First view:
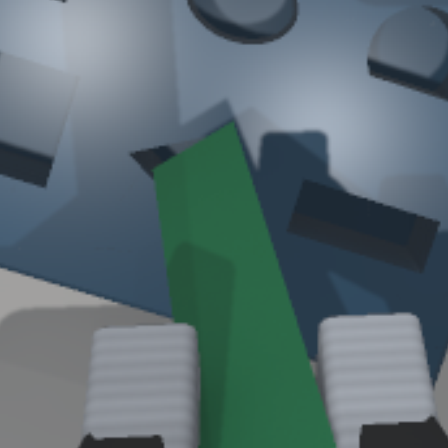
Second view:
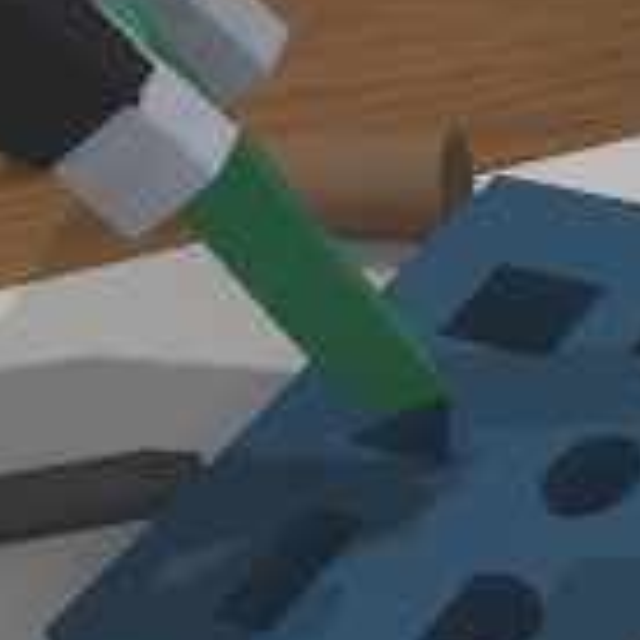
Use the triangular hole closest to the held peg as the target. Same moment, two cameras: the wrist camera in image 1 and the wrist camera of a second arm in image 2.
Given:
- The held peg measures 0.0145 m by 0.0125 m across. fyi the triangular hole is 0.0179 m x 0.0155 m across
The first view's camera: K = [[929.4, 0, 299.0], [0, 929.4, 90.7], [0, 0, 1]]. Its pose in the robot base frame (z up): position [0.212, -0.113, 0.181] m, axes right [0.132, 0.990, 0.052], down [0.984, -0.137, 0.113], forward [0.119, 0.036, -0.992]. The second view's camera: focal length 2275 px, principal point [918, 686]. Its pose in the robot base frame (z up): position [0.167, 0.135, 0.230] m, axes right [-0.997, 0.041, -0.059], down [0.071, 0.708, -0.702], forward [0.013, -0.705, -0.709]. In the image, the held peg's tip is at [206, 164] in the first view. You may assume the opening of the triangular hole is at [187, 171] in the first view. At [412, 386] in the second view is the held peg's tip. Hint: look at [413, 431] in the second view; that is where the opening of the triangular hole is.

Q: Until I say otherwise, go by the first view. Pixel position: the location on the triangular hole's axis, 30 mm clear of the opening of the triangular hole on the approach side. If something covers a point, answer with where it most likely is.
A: [172, 215]
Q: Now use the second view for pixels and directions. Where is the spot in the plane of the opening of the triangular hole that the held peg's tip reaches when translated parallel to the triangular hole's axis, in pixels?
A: [429, 448]
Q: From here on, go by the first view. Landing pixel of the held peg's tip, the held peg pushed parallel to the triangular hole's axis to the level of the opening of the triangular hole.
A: [210, 151]
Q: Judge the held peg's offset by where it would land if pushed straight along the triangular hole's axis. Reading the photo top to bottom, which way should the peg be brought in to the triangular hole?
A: Toward the bottom
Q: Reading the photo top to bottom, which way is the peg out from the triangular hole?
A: Toward the top
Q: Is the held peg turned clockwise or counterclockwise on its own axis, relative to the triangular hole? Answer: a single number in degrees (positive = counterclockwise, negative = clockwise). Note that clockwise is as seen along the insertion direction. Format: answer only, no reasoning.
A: 20
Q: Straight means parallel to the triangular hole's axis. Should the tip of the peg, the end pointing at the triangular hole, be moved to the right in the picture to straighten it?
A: Yes
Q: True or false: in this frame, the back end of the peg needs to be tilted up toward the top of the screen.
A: True
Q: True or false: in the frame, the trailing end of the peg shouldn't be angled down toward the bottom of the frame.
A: True
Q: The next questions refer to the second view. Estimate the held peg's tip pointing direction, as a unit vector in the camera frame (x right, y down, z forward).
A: [0.39, 0.55, 0.74]
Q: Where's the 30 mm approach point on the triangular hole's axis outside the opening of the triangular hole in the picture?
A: [365, 259]
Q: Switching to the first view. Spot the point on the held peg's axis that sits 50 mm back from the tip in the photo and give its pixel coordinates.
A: [262, 393]
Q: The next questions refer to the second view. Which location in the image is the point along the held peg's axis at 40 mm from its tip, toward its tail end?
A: [238, 185]
